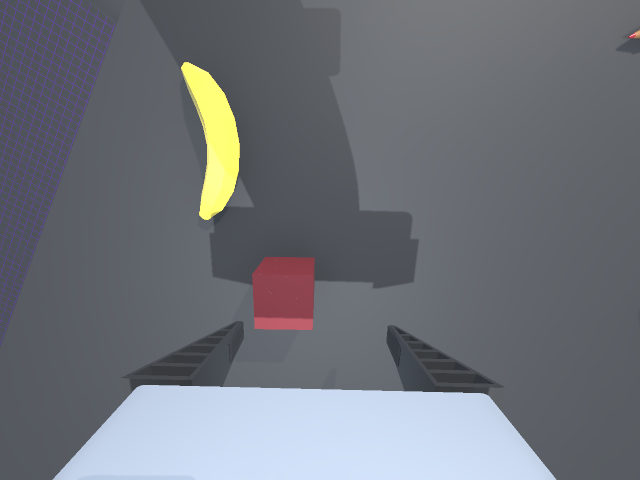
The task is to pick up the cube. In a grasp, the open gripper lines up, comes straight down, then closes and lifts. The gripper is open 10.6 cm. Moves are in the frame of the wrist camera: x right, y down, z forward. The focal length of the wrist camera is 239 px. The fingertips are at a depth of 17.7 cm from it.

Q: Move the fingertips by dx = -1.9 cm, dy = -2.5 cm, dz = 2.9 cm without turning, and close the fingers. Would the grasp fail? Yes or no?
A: No
